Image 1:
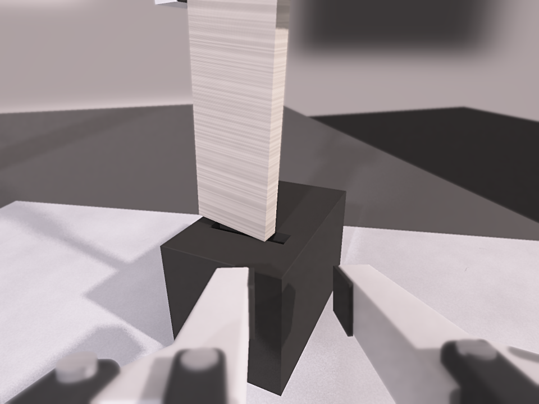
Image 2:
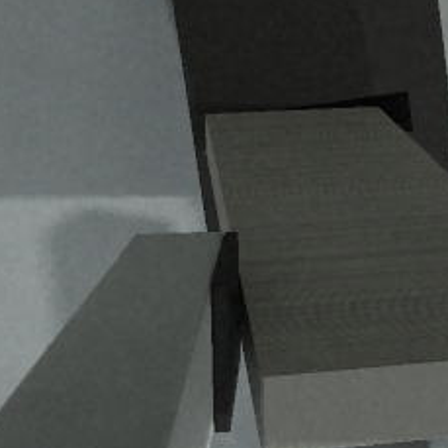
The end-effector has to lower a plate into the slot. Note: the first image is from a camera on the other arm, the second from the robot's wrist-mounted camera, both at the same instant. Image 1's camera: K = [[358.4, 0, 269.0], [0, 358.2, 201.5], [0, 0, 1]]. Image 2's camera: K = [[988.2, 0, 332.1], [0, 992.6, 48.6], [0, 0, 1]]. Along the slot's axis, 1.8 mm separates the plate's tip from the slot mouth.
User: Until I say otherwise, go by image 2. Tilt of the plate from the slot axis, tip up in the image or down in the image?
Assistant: Up
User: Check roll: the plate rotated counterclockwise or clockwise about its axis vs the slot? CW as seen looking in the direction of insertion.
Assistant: Clockwise
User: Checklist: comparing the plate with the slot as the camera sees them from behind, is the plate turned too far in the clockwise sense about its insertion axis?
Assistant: Yes
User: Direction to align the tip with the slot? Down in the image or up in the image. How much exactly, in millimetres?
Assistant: 0.6 mm up
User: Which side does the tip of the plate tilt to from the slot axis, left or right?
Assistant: Left
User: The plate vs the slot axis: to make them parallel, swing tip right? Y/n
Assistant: Yes
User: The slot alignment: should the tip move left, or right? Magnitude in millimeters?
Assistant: 5.8 mm right
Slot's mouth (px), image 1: (249, 231)
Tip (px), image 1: (235, 223)
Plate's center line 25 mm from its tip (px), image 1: (235, 163)
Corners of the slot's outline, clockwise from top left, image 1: (209, 227), (219, 219), (291, 235), (283, 244)
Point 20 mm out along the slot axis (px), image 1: (247, 181)
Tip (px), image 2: (292, 129)
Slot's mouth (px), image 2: (324, 123)
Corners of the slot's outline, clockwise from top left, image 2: (235, 115), (407, 91), (412, 131), (241, 156)
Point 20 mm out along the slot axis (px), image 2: (333, 144)
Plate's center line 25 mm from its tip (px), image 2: (314, 166)
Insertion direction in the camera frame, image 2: [-0.07, -0.09, 0.99]
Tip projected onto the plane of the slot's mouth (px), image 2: (292, 127)
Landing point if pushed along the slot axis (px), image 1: (236, 228)
